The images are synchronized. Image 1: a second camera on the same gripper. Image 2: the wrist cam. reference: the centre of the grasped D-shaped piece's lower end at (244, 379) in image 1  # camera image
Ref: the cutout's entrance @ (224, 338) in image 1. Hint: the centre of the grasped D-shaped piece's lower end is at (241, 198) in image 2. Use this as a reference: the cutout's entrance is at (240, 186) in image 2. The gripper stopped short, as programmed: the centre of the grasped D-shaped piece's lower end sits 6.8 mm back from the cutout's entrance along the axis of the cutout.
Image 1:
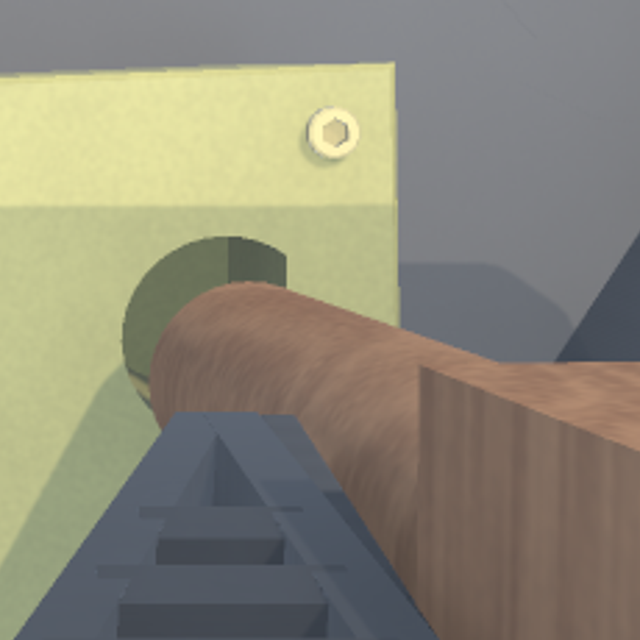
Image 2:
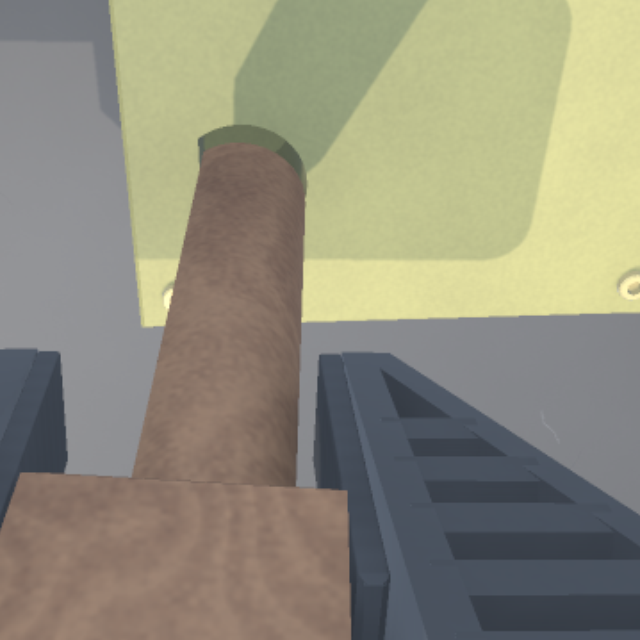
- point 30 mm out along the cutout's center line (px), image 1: (323, 425)
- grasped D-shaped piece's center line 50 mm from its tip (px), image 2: (196, 513)
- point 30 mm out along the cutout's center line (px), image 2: (246, 322)
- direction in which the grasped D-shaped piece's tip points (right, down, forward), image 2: [0.04, -0.59, 0.80]
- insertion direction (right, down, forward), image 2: [-0.05, -0.57, 0.82]
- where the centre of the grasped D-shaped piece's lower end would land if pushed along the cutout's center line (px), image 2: (240, 172)
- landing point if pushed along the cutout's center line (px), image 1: (226, 362)

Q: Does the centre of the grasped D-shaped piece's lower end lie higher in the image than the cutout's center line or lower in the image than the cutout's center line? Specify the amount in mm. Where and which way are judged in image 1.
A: lower, 2.0 mm

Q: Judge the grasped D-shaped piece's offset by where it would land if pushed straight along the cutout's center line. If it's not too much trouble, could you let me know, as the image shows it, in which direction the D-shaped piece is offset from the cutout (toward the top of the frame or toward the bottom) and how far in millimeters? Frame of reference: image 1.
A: Toward the bottom of the frame, 2.0 mm

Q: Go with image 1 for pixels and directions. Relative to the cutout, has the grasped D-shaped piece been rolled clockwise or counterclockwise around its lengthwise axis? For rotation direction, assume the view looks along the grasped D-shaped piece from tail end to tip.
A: clockwise

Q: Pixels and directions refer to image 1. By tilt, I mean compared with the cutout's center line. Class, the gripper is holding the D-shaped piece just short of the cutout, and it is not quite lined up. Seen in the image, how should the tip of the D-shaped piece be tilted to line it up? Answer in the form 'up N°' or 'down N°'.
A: up 1.8°

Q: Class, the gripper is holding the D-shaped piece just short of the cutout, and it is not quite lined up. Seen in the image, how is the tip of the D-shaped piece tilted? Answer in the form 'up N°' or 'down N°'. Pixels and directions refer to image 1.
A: down 1.8°

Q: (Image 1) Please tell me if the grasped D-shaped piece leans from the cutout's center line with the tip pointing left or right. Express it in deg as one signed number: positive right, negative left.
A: -5.1

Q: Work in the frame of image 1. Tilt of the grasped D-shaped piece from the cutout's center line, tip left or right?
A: left
